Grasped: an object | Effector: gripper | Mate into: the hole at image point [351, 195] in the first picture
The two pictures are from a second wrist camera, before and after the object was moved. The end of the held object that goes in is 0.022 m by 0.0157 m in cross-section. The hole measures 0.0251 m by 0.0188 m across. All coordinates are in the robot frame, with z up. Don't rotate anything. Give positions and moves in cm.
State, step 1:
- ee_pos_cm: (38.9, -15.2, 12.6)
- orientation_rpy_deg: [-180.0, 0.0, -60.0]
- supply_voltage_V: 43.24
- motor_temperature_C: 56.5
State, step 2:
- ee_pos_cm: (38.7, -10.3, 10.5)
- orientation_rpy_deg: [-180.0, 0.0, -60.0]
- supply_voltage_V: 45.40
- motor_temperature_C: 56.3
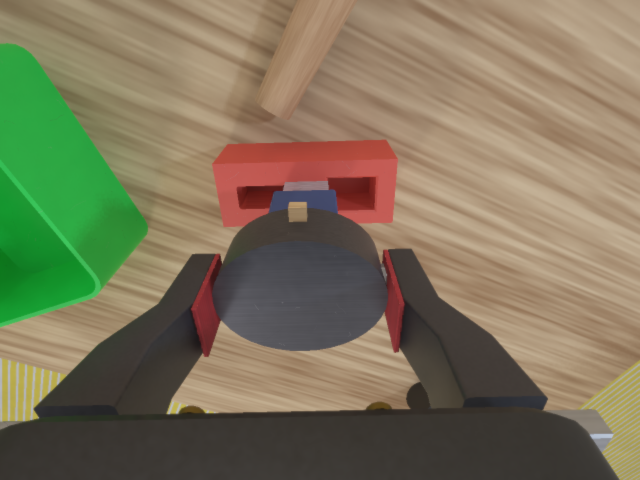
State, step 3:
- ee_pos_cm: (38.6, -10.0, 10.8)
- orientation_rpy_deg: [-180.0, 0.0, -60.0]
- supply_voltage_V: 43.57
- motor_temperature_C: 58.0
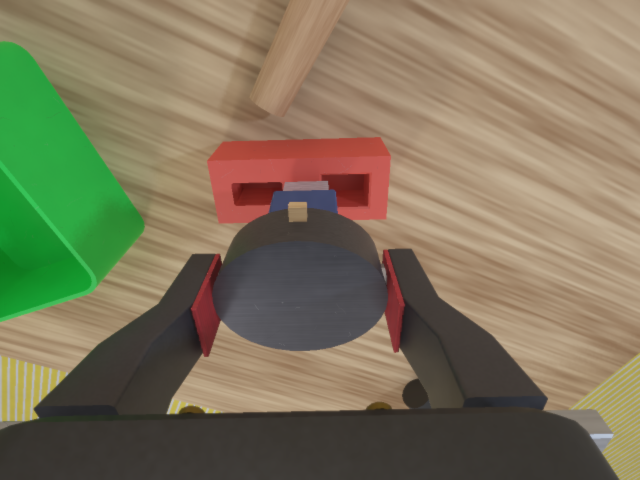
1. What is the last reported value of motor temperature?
58.0 C

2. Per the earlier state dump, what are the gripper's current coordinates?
(38.6, -10.0, 10.8)

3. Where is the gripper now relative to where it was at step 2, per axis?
(-0.1, 0.3, 0.3)
